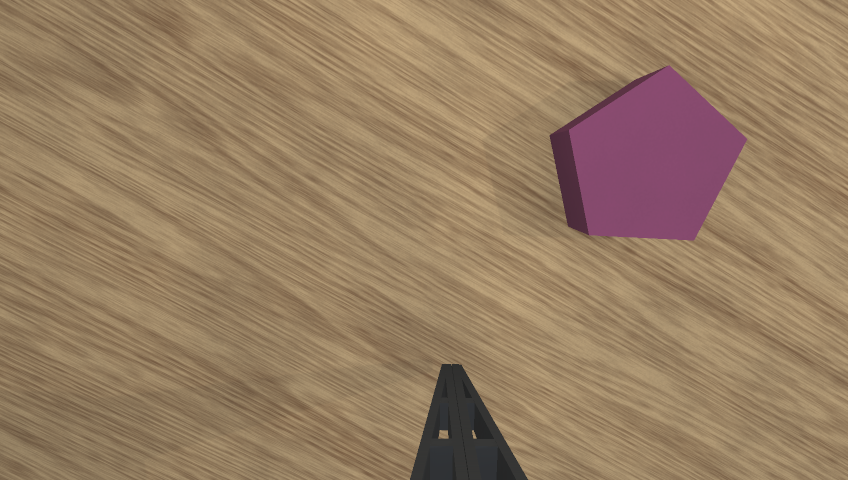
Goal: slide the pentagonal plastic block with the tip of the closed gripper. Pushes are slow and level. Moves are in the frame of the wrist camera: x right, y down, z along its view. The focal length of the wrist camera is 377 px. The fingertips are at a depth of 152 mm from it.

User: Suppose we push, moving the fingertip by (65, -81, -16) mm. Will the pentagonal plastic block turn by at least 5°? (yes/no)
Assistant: no
